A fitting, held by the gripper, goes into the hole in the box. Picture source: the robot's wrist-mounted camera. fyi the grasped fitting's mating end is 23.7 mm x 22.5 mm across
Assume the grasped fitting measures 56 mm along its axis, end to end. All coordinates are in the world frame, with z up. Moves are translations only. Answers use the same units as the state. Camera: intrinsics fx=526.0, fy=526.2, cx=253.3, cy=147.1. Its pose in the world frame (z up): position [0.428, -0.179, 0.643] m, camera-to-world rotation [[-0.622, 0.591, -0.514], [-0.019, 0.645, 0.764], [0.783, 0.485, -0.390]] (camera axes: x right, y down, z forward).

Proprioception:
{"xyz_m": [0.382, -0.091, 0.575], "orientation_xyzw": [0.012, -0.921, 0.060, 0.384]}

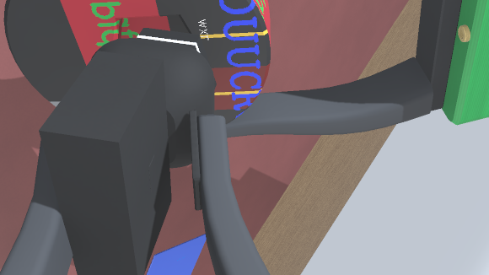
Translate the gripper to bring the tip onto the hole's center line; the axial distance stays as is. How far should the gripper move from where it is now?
[0.003, -0.002, -0.004]
